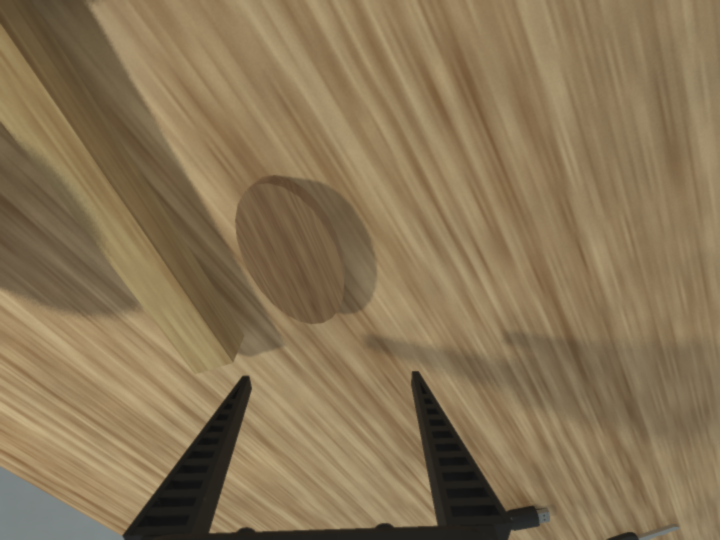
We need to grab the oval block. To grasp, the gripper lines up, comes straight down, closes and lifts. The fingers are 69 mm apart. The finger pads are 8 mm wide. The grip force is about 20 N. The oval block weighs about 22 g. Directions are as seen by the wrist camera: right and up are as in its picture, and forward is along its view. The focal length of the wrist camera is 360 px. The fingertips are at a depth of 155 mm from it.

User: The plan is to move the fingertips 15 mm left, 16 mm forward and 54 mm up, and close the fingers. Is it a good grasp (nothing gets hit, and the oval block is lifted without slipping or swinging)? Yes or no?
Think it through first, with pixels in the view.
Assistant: Open fingertips: (229, 257) and (375, 254)
Their height above the table: 8 mm
Way in: clear.
The fingers overlap it by 7 mm from their tips.
Width at the pads: 44 mm
Once gripped, the pads press on it about 5° from head-on.
Weight: about 22 g
Center of mass: (294, 254), 1 mm horizontally from the middle of where it's gripped
The pads can hold that.
Answer: Yes

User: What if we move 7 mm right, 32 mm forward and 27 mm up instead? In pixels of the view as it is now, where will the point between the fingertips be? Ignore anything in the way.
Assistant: (349, 308)

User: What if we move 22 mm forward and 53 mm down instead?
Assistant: (334, 474)

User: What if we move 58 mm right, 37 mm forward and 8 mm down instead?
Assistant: (445, 374)

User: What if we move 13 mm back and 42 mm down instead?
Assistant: (328, 495)

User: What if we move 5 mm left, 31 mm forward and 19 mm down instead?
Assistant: (326, 398)

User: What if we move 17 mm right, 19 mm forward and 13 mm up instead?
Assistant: (368, 340)
